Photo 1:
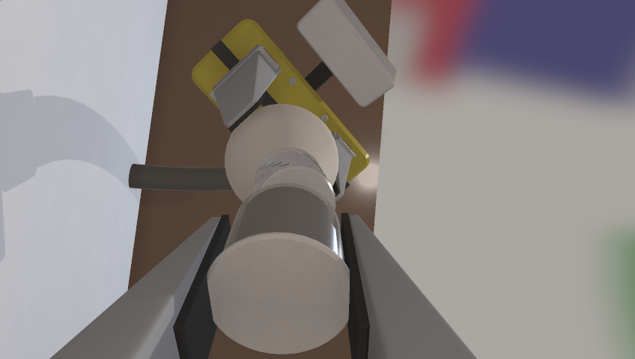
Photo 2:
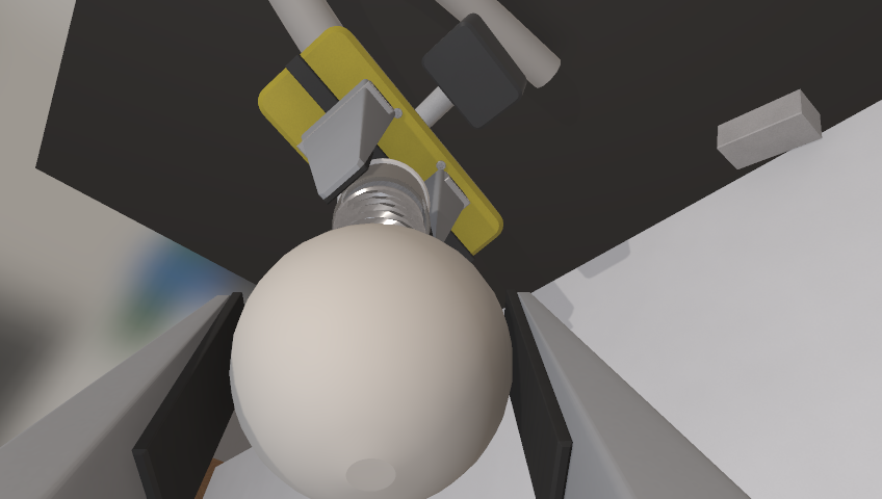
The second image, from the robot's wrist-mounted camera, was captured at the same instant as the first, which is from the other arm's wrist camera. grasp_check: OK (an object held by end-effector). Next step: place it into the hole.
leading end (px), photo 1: (296, 205)
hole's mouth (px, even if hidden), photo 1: (287, 230)
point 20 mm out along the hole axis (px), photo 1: (290, 198)
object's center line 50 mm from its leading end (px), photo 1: (283, 165)
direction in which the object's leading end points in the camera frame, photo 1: [0.15, 0.30, -0.94]
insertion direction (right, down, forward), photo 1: [0.00, 0.41, -0.91]
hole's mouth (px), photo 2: (381, 225)
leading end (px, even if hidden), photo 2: (380, 225)
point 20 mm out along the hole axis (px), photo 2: (379, 245)
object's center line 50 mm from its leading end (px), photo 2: (376, 336)
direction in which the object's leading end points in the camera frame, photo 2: [-0.07, -0.49, 0.87]
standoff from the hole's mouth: 0.0115 m
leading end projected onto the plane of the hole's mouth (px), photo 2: (381, 215)
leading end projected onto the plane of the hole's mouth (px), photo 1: (295, 224)
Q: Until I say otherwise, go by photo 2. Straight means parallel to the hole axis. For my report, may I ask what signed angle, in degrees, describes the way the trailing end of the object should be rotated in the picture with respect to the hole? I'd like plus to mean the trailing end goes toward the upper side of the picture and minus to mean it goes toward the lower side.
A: +10.9°
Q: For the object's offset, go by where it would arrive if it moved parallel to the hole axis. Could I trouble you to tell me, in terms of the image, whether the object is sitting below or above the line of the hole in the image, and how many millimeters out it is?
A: Above, 3.1 mm
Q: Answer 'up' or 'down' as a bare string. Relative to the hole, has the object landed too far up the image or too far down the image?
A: up
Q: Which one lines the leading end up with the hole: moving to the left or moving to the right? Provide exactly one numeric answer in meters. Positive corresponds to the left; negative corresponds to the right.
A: -0.0001
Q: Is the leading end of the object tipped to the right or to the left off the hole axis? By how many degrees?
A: left, 0.5 degrees
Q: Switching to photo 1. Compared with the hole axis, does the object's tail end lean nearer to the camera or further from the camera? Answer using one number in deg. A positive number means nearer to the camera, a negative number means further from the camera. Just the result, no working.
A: -7.6
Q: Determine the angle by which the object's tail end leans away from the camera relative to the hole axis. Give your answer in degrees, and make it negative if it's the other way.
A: 7.6
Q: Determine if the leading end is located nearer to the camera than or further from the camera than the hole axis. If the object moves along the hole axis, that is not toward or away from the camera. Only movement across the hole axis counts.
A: nearer
